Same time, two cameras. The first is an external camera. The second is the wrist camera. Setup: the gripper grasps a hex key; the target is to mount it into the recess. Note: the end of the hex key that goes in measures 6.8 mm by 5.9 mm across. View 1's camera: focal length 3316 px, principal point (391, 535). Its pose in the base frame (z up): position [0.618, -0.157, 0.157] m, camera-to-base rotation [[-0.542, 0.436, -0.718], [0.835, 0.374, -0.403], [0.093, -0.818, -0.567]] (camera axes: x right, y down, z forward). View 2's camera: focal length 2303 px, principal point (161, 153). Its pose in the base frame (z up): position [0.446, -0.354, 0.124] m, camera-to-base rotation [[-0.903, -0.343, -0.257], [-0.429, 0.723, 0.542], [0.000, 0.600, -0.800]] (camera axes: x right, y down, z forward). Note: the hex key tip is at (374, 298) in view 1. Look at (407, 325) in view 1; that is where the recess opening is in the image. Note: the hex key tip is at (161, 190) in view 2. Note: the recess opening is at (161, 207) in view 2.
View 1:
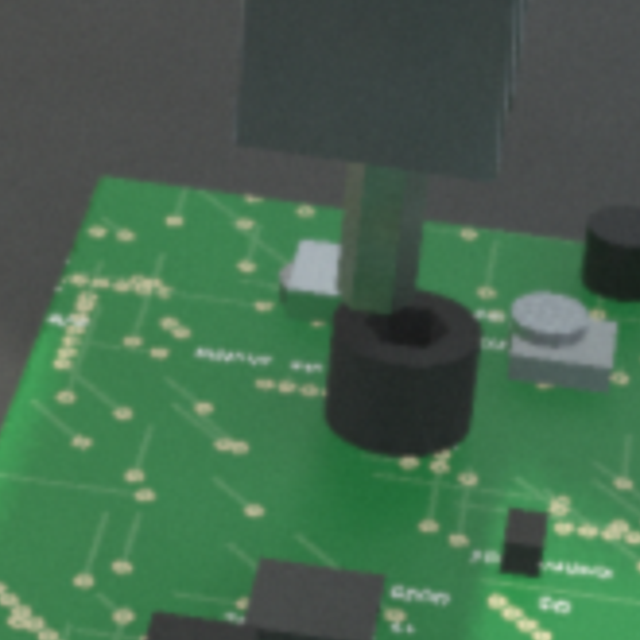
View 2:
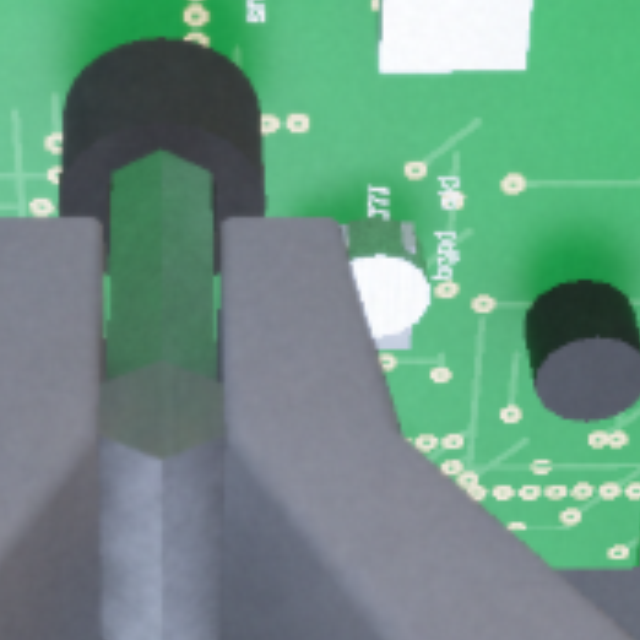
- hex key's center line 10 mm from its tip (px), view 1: (385, 194)
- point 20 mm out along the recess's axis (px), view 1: (431, 115)
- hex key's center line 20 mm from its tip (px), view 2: (161, 423)
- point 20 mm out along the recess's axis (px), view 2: (162, 435)
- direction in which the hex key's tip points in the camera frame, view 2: [0.00, -0.60, 0.80]
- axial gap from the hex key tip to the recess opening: 2.2 mm
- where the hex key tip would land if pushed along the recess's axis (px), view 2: (161, 168)
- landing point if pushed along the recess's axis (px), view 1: (372, 320)
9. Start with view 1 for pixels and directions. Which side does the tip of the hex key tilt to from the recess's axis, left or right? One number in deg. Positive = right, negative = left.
0
